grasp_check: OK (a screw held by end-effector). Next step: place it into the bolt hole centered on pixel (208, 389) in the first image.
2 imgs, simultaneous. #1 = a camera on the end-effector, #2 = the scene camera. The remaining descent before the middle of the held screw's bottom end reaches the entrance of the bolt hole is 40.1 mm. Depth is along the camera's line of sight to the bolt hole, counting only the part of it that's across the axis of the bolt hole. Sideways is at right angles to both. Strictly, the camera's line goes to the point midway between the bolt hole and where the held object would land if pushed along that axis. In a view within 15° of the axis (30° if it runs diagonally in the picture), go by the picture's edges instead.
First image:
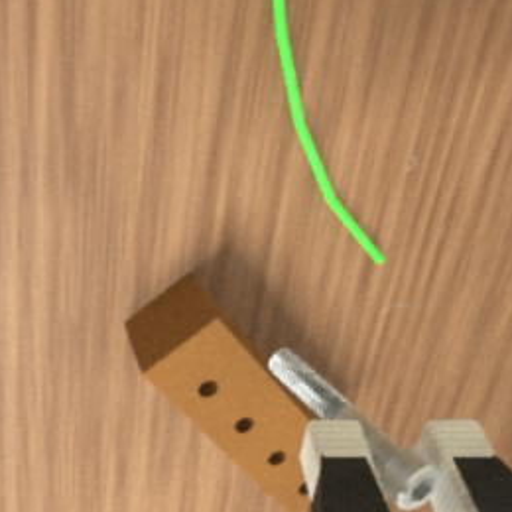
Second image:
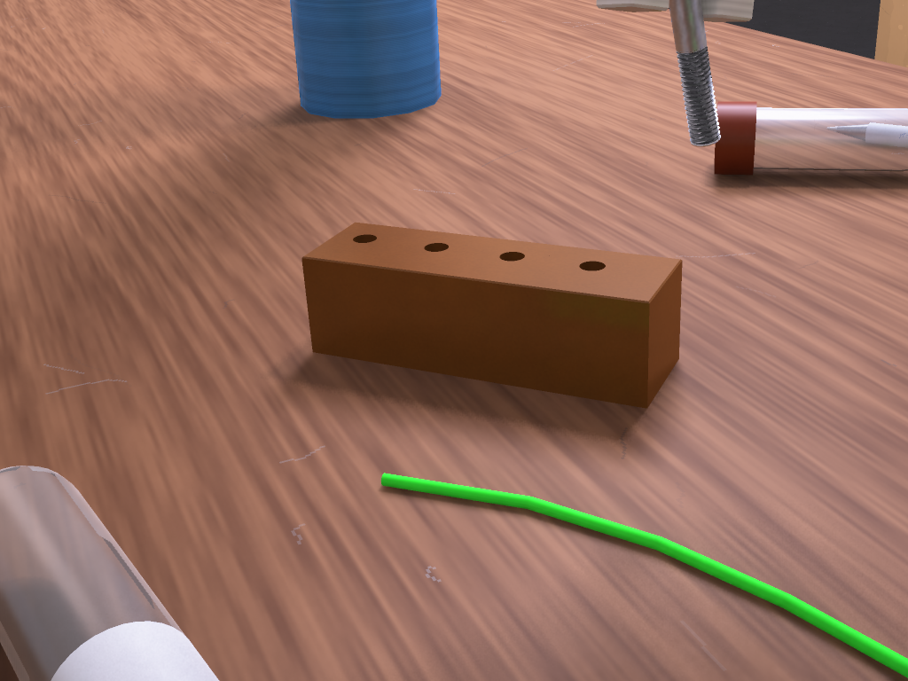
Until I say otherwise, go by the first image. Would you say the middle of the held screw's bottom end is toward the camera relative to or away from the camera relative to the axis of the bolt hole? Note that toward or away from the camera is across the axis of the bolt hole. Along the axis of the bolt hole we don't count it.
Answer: toward
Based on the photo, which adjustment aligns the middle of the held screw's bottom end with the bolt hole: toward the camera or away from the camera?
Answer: away
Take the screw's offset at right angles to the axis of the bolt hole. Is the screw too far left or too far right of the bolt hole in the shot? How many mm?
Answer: Right, 19 mm
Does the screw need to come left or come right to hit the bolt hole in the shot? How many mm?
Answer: Left, 19 mm
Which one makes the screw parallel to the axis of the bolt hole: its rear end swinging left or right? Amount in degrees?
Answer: left, 11.4°
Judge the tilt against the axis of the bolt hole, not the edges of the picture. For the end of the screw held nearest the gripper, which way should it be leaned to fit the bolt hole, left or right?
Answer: left
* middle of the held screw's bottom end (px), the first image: (280, 359)
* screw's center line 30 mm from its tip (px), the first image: (387, 458)
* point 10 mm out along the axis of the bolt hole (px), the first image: (219, 411)
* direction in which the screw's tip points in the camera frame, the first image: [-0.41, -0.41, 0.82]
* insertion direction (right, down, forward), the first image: [-0.19, -0.44, 0.88]
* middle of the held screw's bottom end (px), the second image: (705, 140)
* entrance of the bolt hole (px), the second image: (592, 266)
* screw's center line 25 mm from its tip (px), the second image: (687, 18)
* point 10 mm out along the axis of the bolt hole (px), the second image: (592, 226)
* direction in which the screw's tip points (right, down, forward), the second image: [0.25, 0.83, 0.51]
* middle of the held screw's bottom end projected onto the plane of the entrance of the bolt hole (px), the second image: (698, 325)
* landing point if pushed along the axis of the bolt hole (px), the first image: (217, 268)
